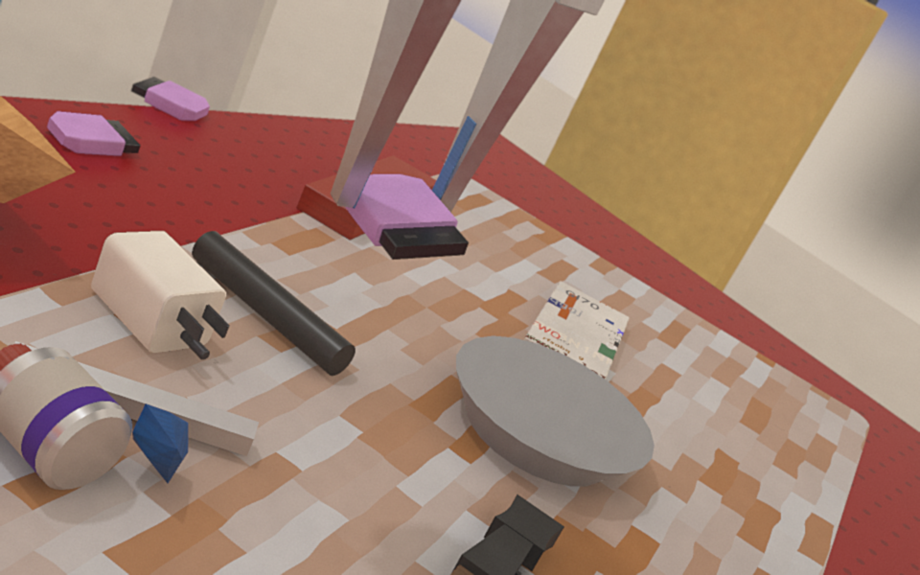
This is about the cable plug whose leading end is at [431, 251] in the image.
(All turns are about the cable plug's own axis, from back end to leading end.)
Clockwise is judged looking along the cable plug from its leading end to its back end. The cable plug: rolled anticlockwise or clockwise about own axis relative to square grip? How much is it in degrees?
Anticlockwise, 10 deg
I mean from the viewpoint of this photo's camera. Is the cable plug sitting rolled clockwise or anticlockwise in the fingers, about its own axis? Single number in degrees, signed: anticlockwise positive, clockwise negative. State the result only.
+10
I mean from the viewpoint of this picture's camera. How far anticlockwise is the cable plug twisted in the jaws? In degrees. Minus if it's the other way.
+10
